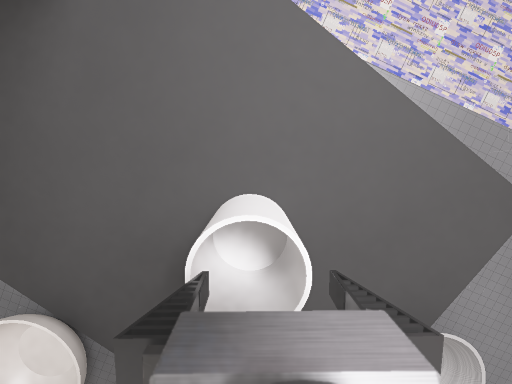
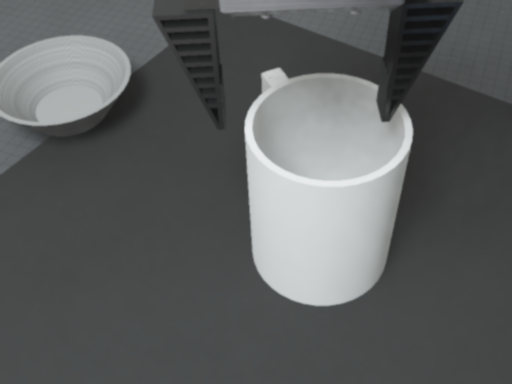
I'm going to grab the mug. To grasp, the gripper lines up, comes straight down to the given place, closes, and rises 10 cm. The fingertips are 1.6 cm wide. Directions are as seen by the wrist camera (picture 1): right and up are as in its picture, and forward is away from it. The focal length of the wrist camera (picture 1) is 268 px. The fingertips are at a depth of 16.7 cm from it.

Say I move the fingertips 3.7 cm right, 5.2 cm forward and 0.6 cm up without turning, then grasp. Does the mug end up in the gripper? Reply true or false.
true

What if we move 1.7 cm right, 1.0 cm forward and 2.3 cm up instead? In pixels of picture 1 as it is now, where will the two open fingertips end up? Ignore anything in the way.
(237, 242) and (351, 242)

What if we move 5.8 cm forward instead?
(221, 259) and (310, 259)

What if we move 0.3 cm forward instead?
(209, 281) and (328, 280)

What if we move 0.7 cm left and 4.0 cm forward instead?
(209, 265) and (306, 264)

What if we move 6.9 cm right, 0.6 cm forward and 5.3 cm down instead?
(317, 362) and (432, 360)

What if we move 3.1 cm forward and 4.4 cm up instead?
(216, 209) and (317, 209)

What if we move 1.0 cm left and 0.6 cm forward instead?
(195, 279) and (311, 279)

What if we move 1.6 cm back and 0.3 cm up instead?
(204, 287) and (336, 286)
